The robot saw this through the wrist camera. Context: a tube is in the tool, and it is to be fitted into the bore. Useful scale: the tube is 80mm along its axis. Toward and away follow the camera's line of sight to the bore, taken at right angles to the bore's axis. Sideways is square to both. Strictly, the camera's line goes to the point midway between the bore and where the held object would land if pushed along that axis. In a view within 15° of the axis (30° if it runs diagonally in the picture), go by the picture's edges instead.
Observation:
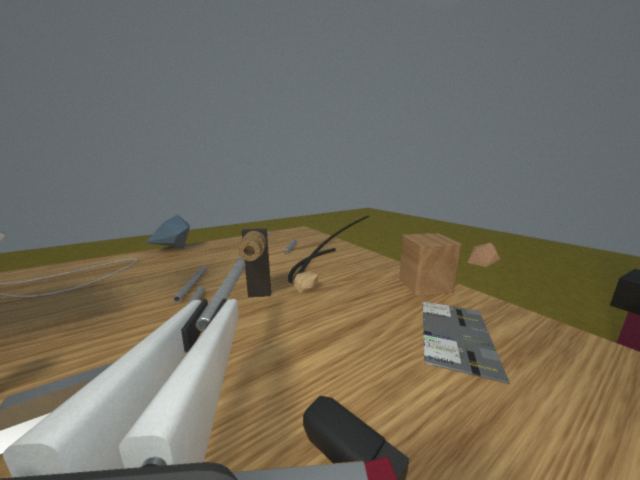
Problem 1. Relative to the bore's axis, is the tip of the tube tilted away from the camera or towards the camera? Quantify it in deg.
0°
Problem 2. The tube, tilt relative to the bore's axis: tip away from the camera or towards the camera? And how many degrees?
0°
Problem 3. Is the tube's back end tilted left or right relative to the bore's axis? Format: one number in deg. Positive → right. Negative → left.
0
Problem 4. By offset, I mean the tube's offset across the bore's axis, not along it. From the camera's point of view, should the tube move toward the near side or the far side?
Toward the near side.
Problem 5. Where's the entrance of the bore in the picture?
[249, 251]
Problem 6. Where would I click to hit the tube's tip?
[240, 265]
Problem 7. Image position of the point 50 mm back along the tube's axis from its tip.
[221, 295]
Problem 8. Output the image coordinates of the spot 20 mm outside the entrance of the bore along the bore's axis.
[244, 258]
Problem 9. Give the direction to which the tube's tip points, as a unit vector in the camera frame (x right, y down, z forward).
[-0.08, -0.27, 0.96]
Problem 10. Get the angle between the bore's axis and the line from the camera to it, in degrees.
22°
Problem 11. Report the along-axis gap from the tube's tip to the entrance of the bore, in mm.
26.3 mm
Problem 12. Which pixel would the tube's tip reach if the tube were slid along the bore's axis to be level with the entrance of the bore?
[247, 254]
